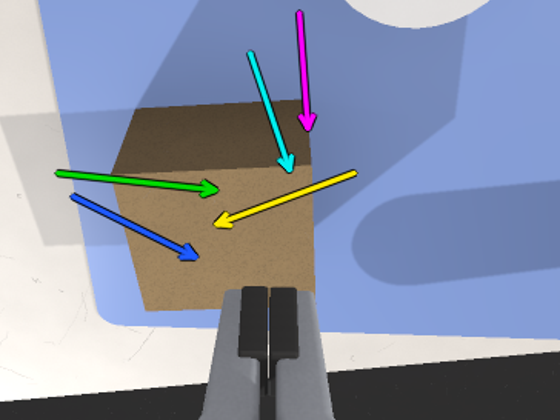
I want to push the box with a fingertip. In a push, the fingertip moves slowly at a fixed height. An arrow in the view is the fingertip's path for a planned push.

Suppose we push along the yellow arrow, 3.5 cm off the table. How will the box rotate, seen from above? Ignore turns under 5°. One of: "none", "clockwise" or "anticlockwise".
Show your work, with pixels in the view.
The push goes from (354, 172) to (216, 224).
In the view, it goes mostly left.
The center of mass is at (224, 206). Projected to the push's height, it's at (223, 220).
The push's line passes through the center of mass.
Pushing left, through the center of mass, slides it with almost no turn.
Answer: none
